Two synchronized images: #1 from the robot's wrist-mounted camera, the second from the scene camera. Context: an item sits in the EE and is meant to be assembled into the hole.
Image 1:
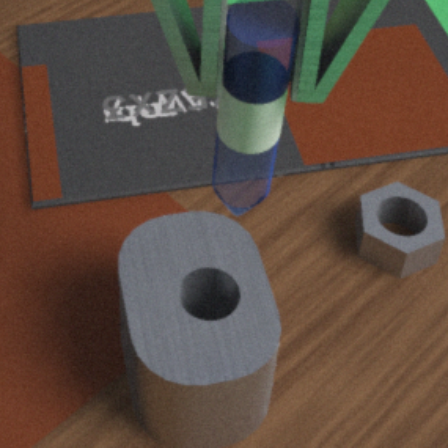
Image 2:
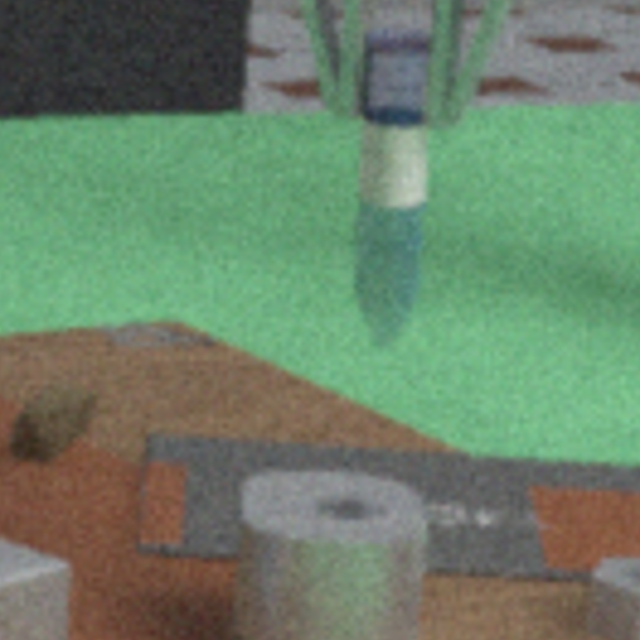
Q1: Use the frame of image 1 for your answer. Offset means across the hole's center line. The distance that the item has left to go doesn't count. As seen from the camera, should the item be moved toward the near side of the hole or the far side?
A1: far
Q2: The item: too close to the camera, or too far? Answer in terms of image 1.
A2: Too close
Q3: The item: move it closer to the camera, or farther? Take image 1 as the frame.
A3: Farther
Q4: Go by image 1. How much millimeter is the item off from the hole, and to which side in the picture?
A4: 4.1 mm to the right
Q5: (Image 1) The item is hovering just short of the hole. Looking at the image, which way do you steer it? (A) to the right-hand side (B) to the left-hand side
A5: B
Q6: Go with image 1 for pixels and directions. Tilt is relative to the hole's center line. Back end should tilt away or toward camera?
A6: away
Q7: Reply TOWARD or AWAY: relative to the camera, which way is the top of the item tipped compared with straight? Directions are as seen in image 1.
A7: TOWARD
